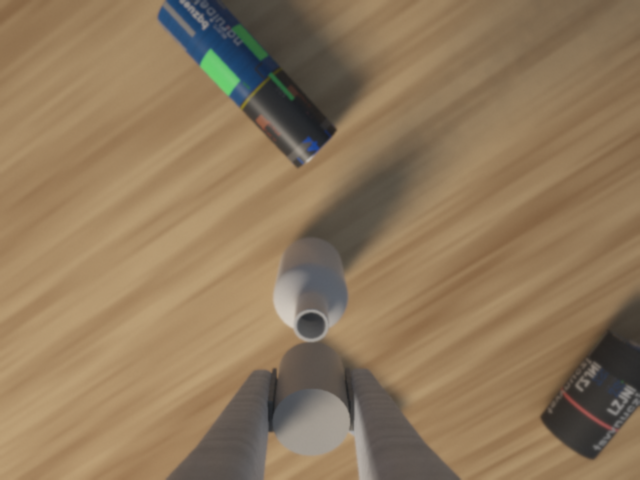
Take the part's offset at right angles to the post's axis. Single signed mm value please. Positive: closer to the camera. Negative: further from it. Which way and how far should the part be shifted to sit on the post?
3.7
